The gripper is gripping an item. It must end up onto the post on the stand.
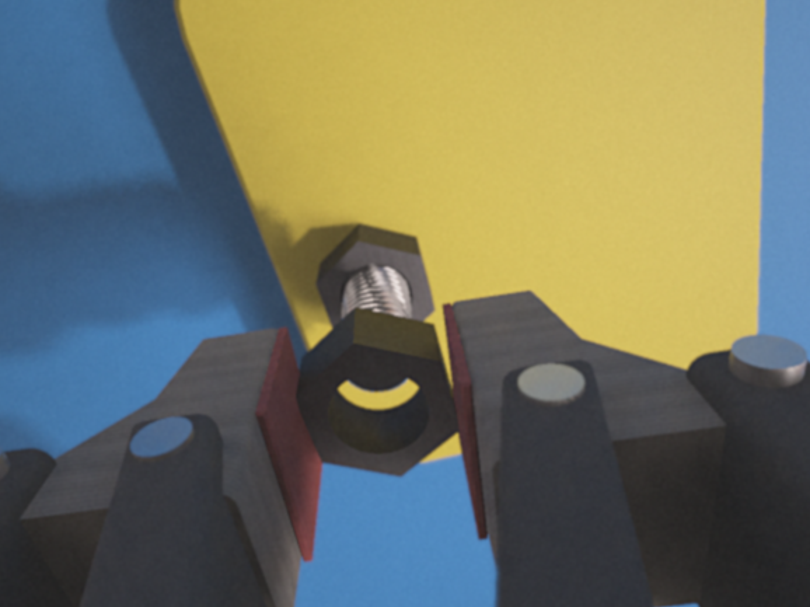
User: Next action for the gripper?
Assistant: It's lined up and straight, so push it straight on.
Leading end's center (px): (378, 371)
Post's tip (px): (377, 361)
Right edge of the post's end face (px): (416, 361)
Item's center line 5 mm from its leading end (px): (378, 395)
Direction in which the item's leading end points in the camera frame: [-0.02, -0.49, 0.87]
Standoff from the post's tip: 2.6 mm
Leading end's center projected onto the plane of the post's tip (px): (377, 360)
